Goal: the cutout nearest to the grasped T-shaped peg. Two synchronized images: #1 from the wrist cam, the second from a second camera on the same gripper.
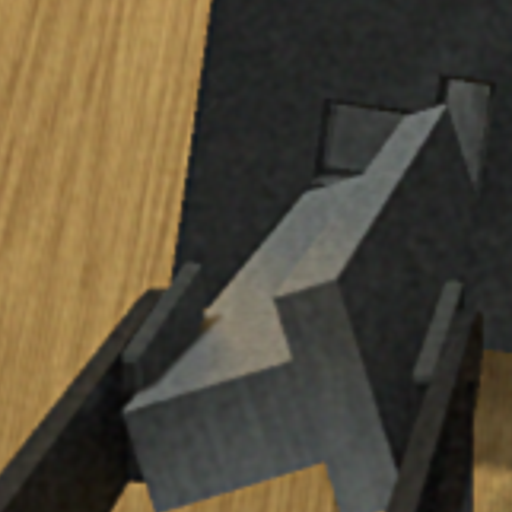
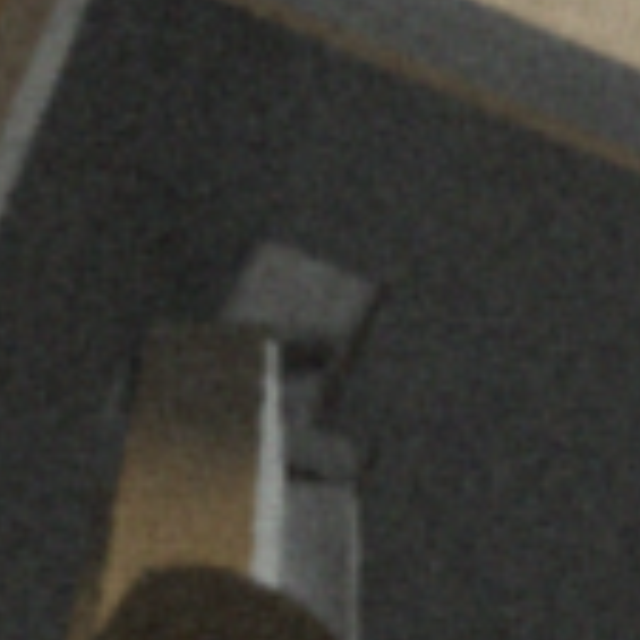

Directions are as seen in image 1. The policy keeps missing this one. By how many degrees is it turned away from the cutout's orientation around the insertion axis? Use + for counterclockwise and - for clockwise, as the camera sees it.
25°
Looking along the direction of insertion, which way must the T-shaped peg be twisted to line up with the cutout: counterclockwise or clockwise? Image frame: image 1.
clockwise
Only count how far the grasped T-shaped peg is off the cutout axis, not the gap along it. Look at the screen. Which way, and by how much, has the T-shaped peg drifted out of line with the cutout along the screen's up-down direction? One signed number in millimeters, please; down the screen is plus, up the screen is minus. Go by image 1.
+4.1 mm
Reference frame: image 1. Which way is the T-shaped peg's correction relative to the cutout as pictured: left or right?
Left
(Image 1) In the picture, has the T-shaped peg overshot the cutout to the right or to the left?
It has overshot to the right.
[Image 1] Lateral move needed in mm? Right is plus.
-1.5 mm
